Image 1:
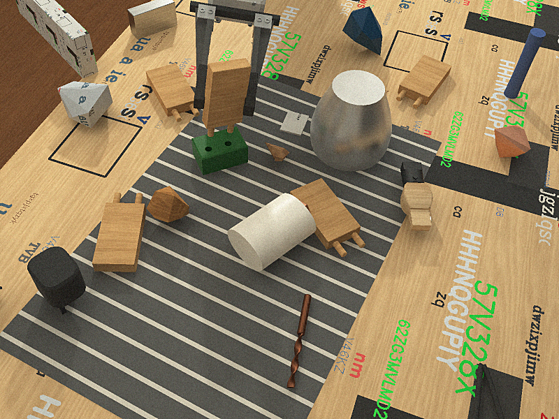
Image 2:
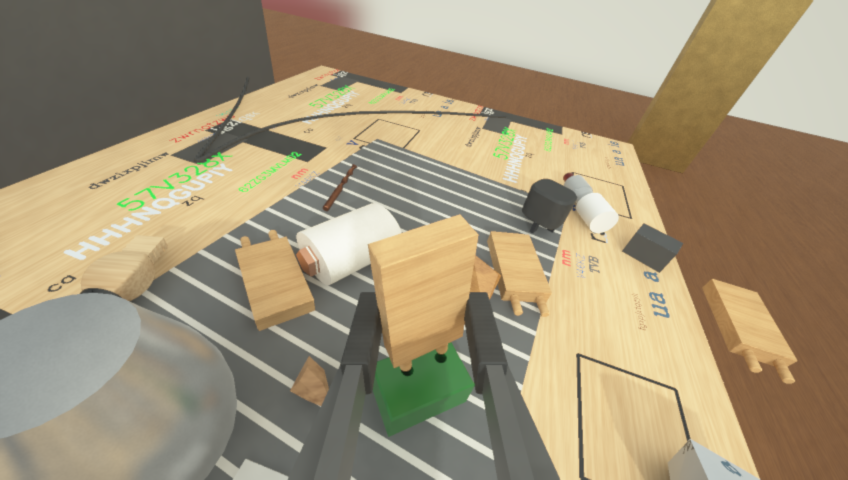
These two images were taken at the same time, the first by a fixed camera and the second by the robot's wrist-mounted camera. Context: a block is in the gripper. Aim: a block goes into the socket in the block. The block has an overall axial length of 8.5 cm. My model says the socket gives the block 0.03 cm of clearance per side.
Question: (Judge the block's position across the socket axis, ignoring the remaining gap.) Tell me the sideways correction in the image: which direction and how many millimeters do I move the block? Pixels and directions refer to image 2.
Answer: Right, 1.1 mm
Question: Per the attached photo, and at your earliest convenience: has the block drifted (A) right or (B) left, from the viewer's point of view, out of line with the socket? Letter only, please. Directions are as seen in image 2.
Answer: B
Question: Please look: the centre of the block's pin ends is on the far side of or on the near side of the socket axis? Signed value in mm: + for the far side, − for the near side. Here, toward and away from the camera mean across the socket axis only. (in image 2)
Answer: -4.4
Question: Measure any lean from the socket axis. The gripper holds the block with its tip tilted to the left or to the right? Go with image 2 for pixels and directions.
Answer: The tip is tilted to the right.
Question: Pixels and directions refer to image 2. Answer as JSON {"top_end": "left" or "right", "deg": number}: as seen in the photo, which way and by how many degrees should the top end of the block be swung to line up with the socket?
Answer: {"top_end": "right", "deg": 7}
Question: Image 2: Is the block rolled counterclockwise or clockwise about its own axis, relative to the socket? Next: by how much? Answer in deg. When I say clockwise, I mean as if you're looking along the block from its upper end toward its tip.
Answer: 1° counterclockwise
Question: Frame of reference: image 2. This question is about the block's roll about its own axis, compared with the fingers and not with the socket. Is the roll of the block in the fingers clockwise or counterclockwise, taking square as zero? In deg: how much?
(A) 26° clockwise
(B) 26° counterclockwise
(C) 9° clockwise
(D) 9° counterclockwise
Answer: B
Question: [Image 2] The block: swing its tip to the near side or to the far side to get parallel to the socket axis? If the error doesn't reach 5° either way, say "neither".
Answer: neither
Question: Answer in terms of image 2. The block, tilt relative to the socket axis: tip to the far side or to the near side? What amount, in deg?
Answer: 3° to the far side
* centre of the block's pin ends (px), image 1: [220, 133]
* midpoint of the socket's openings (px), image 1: [218, 146]
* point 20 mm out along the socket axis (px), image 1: [217, 131]
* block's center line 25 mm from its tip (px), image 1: [222, 114]
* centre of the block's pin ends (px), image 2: [423, 357]
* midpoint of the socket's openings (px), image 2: [424, 363]
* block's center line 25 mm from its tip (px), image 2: [423, 331]
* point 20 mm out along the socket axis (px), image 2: [429, 345]
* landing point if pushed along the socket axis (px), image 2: [420, 369]
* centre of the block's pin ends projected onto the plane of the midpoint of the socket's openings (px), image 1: [220, 143]
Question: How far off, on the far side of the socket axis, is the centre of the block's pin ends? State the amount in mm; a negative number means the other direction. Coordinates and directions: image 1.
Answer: 3.7
